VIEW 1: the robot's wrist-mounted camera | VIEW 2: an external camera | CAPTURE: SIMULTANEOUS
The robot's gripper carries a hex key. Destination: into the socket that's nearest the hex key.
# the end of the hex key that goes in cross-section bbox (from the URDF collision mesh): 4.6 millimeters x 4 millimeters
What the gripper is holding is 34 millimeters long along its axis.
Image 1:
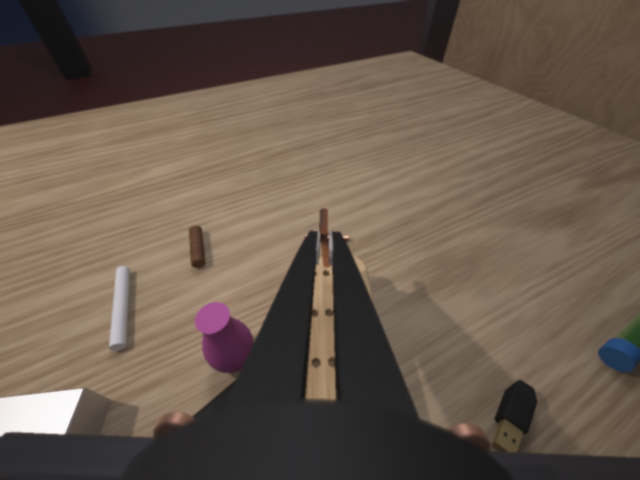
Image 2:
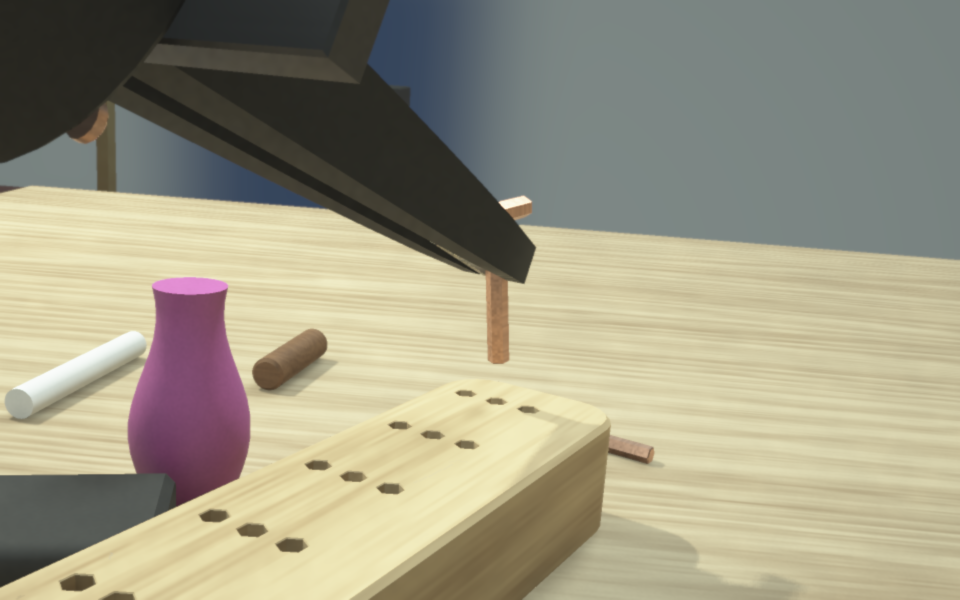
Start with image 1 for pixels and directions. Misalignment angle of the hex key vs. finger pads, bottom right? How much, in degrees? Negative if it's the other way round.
4
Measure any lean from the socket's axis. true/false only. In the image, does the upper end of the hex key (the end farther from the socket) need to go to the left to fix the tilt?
false
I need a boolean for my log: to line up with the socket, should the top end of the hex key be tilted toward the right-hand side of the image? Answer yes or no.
yes
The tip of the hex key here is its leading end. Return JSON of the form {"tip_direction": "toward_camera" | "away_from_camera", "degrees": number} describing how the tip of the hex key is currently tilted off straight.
{"tip_direction": "away_from_camera", "degrees": 3}
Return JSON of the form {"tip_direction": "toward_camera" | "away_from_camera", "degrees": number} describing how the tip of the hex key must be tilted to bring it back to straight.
{"tip_direction": "toward_camera", "degrees": 3}
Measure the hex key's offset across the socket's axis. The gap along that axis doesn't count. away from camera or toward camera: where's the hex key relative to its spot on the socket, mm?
toward camera, 0.7 mm
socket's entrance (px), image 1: [326, 273]
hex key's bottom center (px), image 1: [327, 264]
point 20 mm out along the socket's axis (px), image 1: [327, 251]
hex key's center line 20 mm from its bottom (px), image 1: [324, 242]
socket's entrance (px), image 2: [496, 401]
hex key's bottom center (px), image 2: [498, 361]
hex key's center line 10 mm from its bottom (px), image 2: [497, 316]
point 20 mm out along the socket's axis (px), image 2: [503, 311]
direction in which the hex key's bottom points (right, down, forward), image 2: [0.02, 0.97, 0.24]
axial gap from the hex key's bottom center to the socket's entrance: 9.1 mm
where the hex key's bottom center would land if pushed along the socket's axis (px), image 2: [495, 401]
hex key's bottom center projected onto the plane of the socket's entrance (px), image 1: [326, 274]
